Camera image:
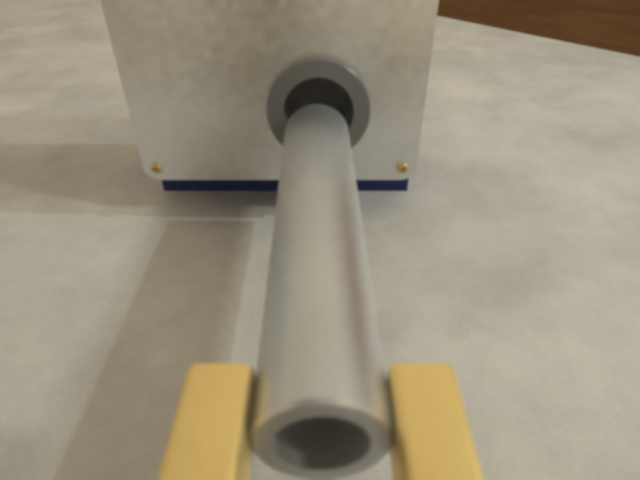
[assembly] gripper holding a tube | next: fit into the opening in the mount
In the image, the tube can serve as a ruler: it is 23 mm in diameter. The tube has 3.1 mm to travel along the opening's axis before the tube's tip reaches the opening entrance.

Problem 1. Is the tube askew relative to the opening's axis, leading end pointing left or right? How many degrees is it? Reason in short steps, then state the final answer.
Leading end at [316, 135]
50 mm back along its center line: [317, 210]
If it were straight, that would be at [315, 210]
The difference has a component of 2.6 px right
At about 3.64 px/mm, that's 2.6 / 3.64 = 0.7 mm
Its back end leans asin(0.7 / 50) = 1° that way, so its leading end points left
Answer: Left, 1°
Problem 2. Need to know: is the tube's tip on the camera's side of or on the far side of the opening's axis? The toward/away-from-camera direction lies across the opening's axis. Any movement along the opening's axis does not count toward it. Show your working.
Leading end at [316, 135], opening at [318, 113]
Gap along the axis ≈ 3.1 mm
Pushed straight in, it lands at [316, 131]
Its miss has a component of 18.5 px away from the camera
Scale that way ≈ 2.63 px/mm
Offset = 18.5 / 2.63 = 7.0 mm
Answer: Far side
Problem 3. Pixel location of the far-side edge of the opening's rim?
[317, 145]
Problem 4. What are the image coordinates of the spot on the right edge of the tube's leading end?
[348, 135]
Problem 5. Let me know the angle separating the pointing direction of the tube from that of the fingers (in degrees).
1°
